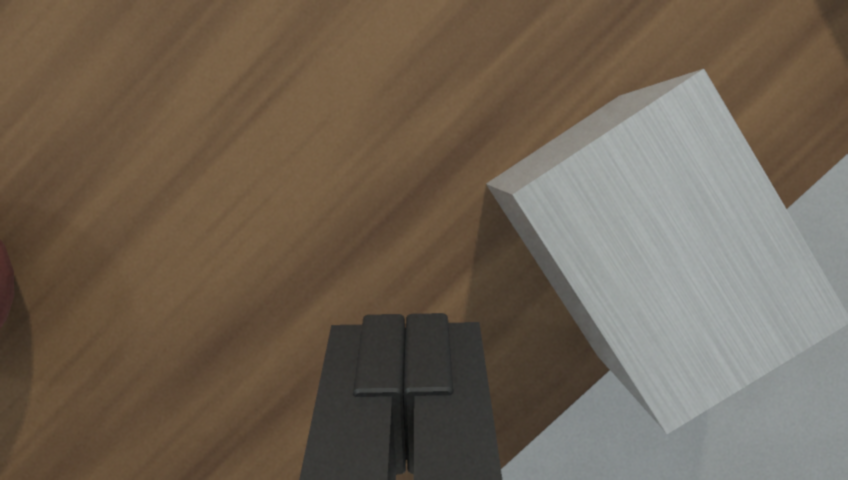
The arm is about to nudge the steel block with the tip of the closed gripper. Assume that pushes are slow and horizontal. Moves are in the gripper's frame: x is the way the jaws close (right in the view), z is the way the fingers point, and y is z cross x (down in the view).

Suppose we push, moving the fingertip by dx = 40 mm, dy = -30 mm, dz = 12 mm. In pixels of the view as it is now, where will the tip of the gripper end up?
[598, 197]

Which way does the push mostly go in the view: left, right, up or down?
right

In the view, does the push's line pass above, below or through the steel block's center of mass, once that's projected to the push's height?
Above it

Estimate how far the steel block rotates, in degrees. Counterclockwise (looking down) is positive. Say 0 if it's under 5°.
-33

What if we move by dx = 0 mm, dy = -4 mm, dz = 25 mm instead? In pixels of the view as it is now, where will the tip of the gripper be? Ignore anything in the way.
[408, 276]
